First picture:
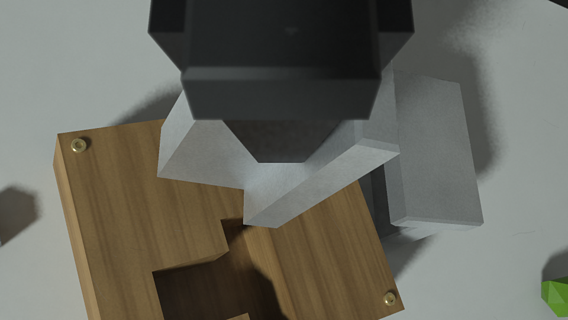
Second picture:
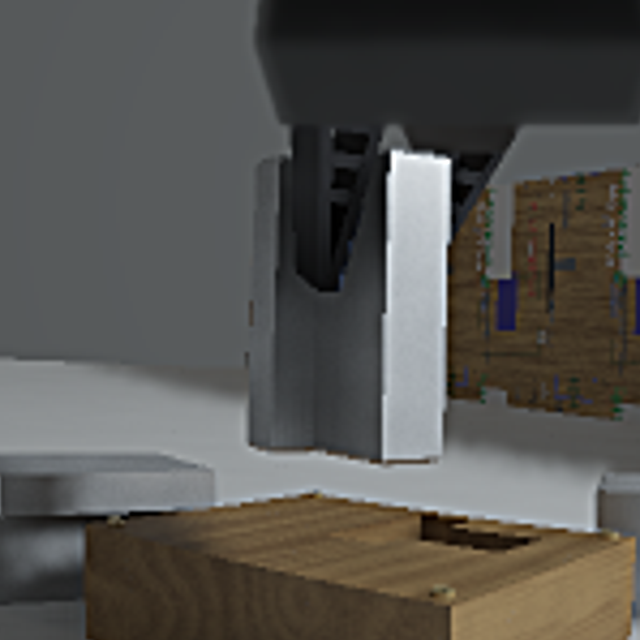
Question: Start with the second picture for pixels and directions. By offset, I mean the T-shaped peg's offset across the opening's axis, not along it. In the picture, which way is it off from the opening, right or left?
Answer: left
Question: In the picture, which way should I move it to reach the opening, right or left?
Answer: right
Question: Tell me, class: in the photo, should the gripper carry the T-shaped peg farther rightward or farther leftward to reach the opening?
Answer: It should carry it farther rightward.
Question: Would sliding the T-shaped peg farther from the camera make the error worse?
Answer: No
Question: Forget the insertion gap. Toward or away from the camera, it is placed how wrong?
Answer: Too much toward the camera
